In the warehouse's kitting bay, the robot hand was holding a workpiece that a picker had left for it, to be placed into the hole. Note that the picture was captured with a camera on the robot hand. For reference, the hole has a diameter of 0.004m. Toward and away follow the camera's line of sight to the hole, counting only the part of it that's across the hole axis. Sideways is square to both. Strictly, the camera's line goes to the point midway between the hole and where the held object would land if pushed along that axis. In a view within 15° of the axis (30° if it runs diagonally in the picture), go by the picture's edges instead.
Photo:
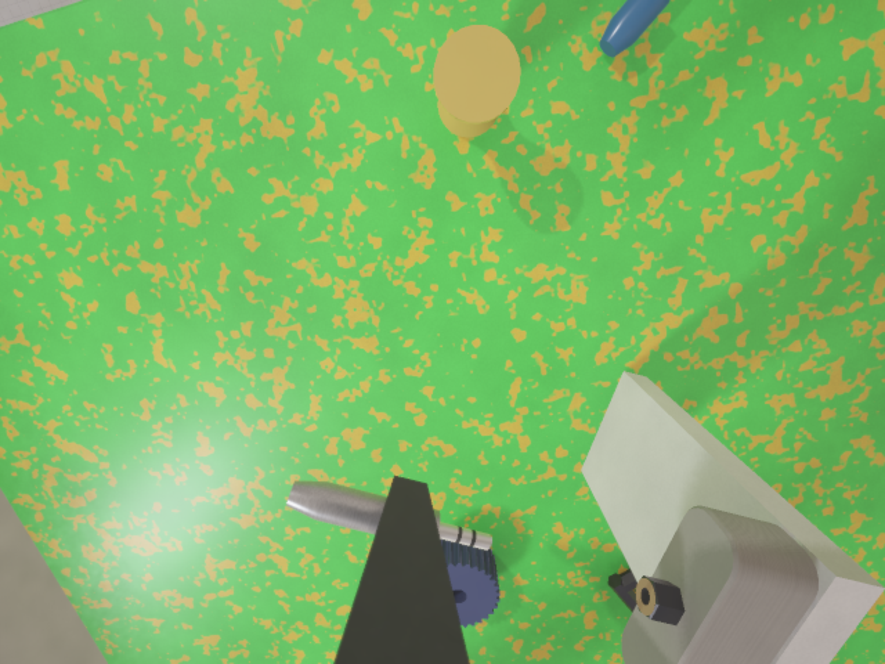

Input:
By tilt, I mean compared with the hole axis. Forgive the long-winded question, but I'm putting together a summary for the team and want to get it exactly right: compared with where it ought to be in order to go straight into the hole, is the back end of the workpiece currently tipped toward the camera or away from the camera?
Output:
Toward
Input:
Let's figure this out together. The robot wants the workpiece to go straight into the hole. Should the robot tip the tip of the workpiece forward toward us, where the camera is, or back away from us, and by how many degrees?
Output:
Forward toward us, 5.3 degrees.
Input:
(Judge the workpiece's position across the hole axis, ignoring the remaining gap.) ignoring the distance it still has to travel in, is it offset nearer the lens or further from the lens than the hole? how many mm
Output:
nearer the lens, 9 mm
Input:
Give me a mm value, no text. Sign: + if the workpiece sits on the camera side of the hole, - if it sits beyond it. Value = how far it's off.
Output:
9
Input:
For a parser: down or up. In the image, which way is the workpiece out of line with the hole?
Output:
up
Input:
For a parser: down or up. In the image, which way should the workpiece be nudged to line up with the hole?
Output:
down
